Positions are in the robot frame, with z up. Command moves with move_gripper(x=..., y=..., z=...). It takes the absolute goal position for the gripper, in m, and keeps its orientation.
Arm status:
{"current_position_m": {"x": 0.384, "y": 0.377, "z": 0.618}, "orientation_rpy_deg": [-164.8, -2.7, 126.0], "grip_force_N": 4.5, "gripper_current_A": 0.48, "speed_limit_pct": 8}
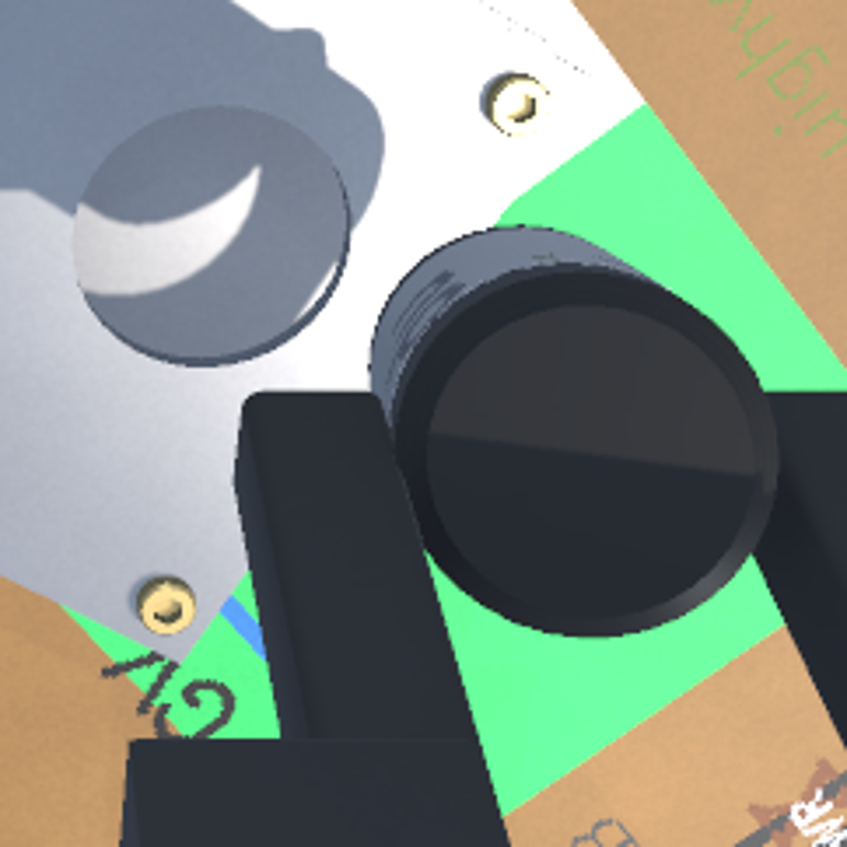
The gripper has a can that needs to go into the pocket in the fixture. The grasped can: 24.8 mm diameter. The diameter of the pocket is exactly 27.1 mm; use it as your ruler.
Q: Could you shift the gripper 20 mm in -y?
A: move_gripper(x=0.384, y=0.357, z=0.618)
